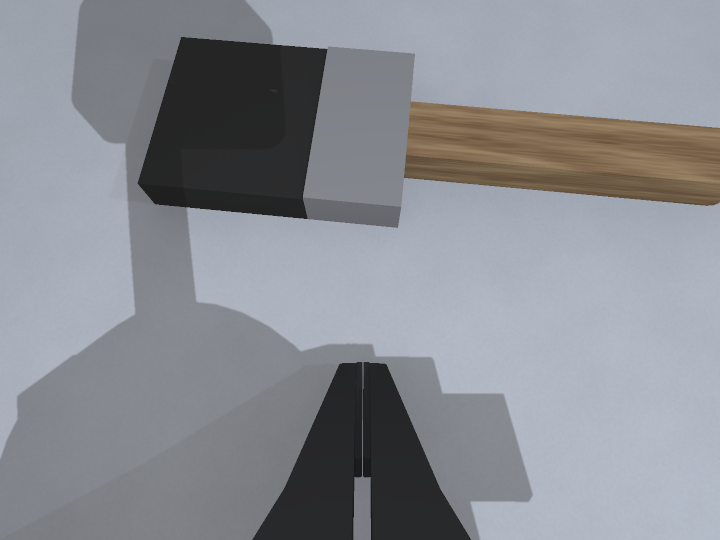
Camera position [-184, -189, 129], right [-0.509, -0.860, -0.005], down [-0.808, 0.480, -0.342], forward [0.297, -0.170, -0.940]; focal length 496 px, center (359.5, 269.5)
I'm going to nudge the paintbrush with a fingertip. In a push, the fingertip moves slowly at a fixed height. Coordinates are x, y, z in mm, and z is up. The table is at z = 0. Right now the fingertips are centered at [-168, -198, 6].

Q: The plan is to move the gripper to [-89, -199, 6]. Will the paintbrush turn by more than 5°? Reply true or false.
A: true
